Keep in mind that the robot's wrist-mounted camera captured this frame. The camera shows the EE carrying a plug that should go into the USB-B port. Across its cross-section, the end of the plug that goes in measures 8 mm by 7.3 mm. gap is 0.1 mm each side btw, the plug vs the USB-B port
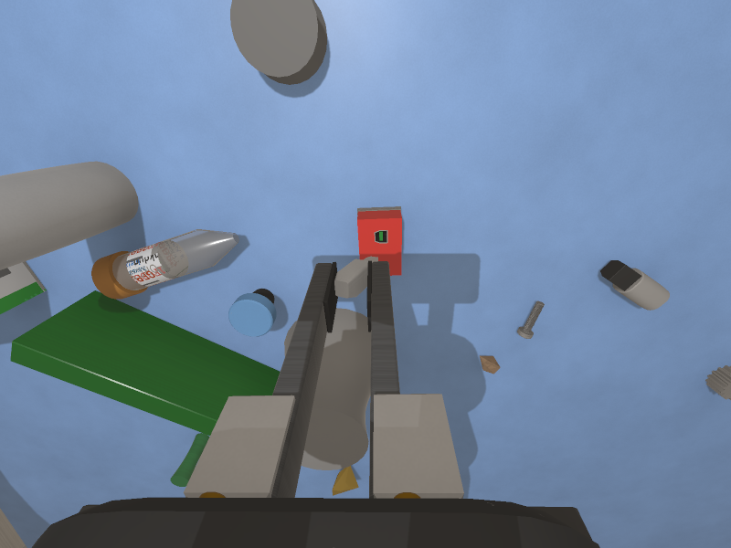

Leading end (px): (372, 262)
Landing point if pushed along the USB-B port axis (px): (372, 237)
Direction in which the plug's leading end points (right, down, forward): [0.42, -0.37, 0.83]
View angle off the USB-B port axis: 24 degrees
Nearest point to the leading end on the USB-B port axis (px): (382, 262)
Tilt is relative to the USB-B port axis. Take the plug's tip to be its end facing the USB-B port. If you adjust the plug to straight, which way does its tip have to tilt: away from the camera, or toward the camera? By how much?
Toward the camera, 7 degrees
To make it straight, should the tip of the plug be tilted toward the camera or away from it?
The tip should be tilted 7° toward the camera.
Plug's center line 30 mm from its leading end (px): (347, 284)
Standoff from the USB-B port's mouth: 34 mm
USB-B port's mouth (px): (381, 236)
